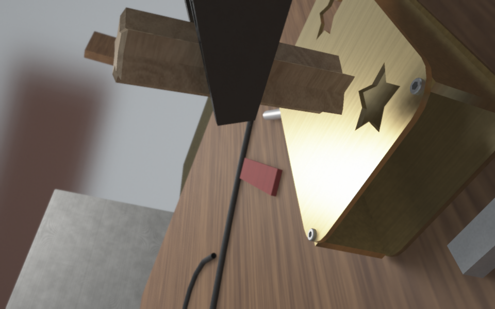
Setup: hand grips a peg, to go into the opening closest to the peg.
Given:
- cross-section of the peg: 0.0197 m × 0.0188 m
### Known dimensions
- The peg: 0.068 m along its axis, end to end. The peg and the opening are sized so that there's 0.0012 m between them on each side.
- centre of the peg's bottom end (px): (337, 88)
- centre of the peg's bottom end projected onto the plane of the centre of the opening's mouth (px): (369, 98)
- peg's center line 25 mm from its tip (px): (267, 75)
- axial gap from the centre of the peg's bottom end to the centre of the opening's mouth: 12.2 mm
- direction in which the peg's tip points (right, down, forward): [0.91, 0.09, 0.41]
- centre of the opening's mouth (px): (374, 100)
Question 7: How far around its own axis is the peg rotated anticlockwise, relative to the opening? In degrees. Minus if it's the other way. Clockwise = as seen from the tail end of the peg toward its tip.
0
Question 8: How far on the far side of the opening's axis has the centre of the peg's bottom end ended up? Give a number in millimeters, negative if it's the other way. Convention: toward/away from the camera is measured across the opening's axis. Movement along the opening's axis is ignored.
3.3
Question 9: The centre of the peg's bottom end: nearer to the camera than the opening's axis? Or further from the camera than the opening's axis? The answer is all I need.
further
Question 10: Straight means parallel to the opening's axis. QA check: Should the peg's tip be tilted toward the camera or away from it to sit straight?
The tip should be tilted 11° toward the camera.
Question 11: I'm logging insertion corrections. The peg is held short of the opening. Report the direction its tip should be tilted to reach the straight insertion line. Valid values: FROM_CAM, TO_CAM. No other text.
TO_CAM
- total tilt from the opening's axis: 12°
